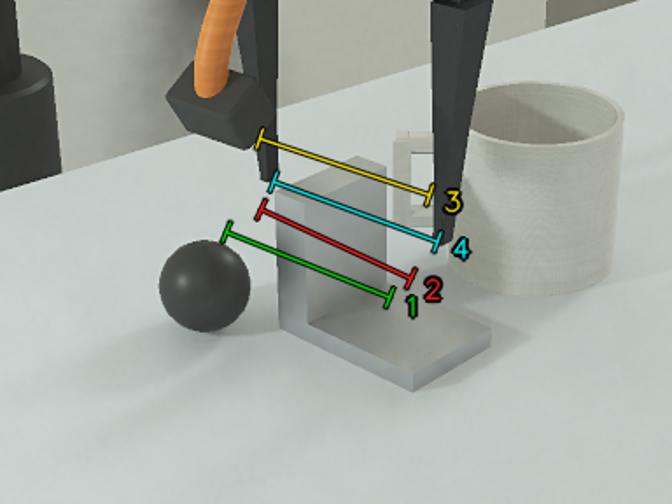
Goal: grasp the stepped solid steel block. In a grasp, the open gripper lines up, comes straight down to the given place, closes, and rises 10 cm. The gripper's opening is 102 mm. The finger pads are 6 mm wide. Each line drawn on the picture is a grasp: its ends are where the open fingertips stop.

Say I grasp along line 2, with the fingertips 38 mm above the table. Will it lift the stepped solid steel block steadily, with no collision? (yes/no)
yes
